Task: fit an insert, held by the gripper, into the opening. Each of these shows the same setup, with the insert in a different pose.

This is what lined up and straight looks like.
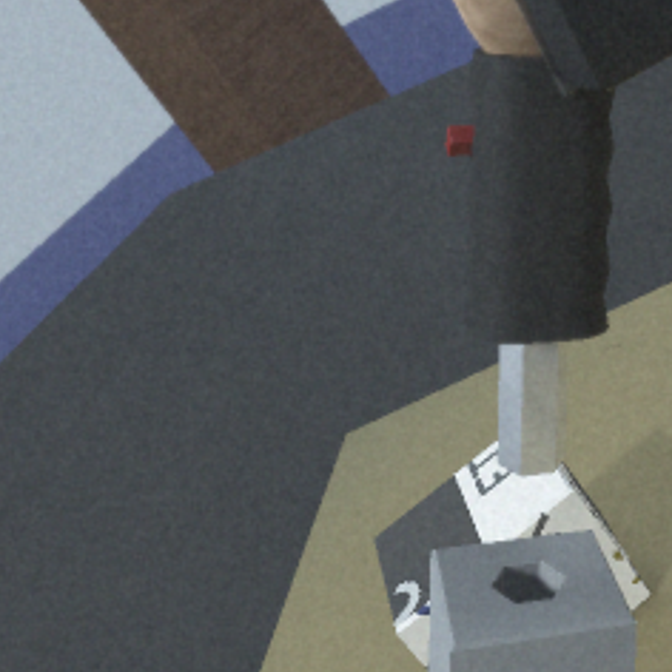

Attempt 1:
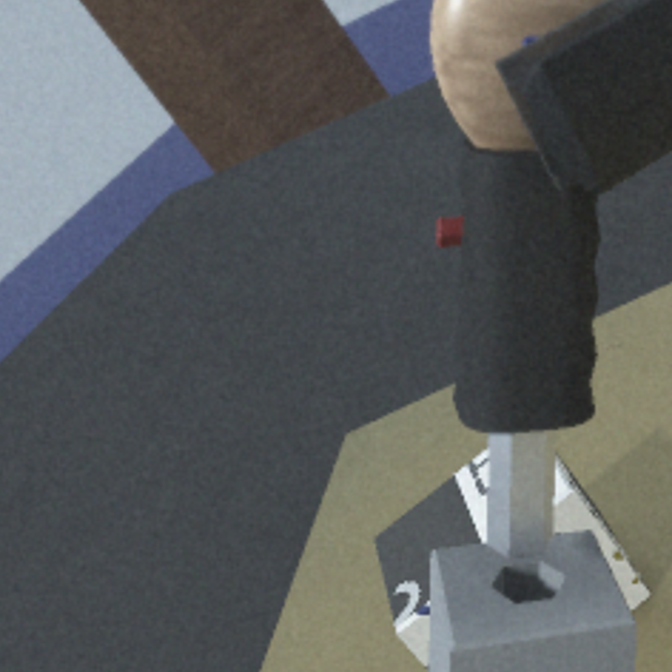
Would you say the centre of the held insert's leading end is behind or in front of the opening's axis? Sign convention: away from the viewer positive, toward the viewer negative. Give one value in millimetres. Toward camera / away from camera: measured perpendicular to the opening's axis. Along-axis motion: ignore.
2
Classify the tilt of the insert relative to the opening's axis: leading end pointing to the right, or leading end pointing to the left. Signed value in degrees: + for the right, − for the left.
0
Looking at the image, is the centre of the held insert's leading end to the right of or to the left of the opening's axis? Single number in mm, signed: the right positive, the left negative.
-1
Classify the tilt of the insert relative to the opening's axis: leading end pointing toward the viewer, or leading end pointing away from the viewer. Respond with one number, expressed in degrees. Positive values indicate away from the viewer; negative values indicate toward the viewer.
0
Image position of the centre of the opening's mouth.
(528, 581)
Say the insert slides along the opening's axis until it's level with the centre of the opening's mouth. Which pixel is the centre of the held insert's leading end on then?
(519, 572)

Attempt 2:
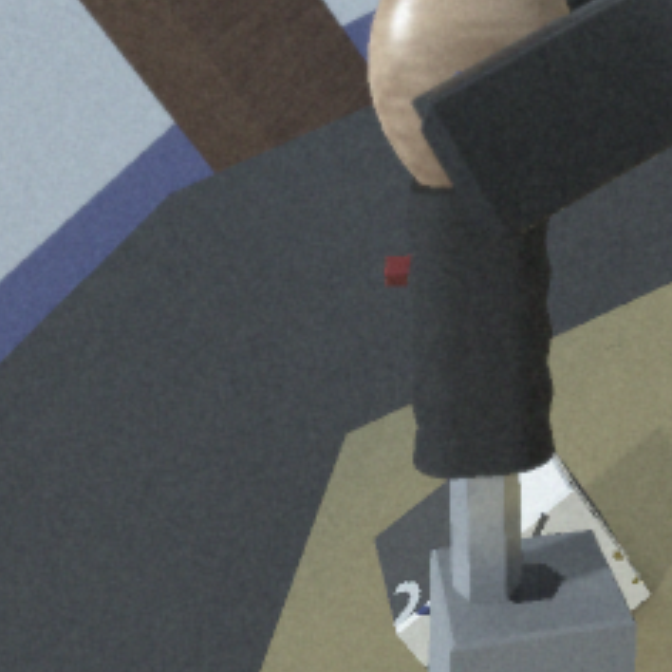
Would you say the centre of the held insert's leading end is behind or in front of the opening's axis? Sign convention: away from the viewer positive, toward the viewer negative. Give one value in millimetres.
-1
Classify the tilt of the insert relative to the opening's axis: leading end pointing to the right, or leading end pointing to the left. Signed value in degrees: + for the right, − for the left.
2
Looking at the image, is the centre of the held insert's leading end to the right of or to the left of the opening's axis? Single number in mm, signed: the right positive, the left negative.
-4
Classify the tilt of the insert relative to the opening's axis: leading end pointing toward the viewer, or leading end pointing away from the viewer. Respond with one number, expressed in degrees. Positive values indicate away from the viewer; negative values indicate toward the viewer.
0
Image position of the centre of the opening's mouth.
(528, 581)
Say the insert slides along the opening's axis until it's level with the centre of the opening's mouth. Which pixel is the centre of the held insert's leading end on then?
(487, 588)

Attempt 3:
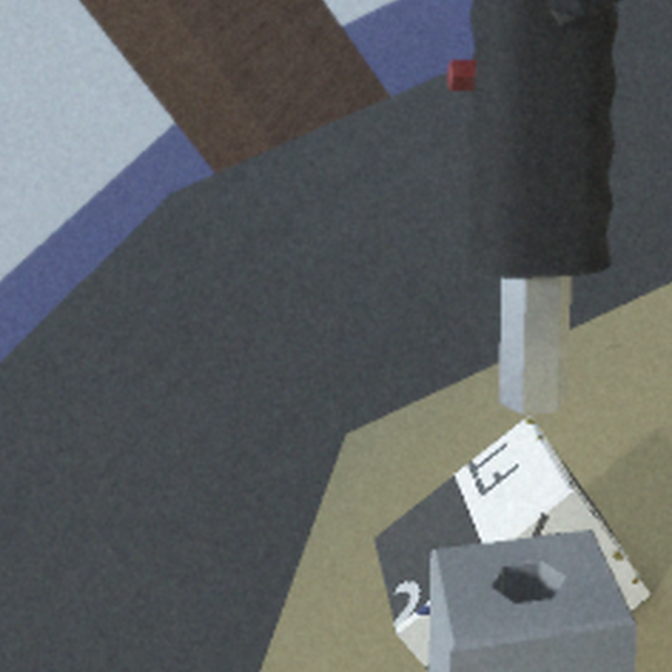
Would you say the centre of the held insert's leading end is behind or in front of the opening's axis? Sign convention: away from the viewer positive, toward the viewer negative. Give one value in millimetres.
0
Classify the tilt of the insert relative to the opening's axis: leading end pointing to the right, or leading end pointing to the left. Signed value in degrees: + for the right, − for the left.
0
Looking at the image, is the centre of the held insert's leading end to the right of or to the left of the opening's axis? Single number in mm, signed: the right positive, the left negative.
0
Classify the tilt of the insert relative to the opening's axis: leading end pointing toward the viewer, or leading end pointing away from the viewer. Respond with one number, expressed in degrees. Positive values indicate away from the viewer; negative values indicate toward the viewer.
0
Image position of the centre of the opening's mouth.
(528, 581)
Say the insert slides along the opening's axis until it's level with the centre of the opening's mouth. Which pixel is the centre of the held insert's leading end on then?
(529, 581)
